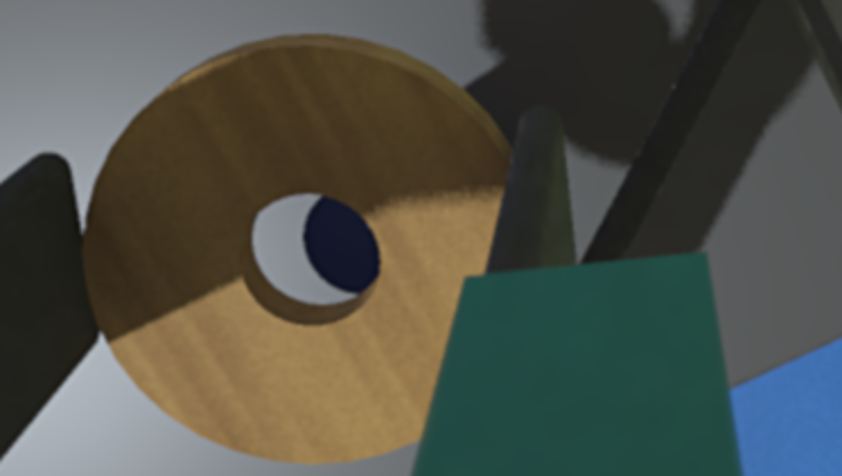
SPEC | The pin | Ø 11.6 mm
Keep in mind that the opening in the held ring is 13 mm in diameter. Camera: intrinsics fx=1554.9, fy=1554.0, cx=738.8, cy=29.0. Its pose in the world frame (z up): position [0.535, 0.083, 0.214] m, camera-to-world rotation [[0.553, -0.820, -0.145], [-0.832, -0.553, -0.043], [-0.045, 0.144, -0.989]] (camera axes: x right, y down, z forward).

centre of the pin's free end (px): [359, 239]
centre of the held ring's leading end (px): [321, 241]
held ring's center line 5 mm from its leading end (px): [311, 259]
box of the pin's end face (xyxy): [303, 183, 415, 294]
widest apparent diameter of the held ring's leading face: 434 px
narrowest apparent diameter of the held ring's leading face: 401 px
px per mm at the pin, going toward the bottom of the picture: 9.6
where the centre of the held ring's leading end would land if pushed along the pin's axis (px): [341, 223]
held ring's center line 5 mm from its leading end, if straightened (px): [304, 256]
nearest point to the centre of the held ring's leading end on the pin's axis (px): [340, 257]
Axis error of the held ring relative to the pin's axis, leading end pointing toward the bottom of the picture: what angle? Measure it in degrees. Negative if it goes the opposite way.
-4
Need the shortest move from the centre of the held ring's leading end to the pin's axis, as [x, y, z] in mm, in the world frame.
[-0.4, -2.4, 0.0]
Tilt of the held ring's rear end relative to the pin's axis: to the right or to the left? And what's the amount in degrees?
7 degrees right
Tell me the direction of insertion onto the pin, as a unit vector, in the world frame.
[0.00, 0.00, -1.00]
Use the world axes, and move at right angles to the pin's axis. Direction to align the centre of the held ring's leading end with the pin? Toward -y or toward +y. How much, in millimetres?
2.4 mm -y
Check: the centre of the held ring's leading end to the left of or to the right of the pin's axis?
left
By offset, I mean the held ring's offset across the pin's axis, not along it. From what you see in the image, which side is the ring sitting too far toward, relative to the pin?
The left
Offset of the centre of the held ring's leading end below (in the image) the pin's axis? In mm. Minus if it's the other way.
-1.7
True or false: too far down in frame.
False
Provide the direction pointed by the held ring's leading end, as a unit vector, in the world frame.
[-0.02, 0.13, -0.99]
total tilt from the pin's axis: 8 degrees
